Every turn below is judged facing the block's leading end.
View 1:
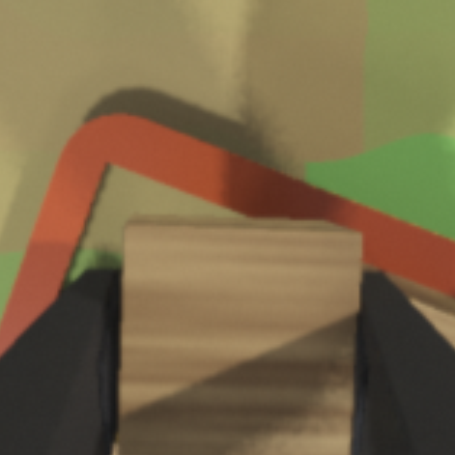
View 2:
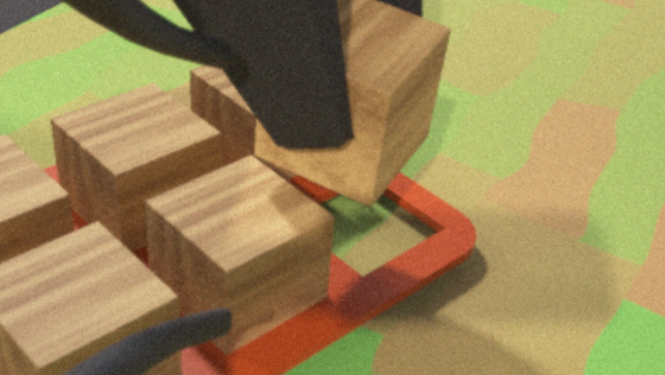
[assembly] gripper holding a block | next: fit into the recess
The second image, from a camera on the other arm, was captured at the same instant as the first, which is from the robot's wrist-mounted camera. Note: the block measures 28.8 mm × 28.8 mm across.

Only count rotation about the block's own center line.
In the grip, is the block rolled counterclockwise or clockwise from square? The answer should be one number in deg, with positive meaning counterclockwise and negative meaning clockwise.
2
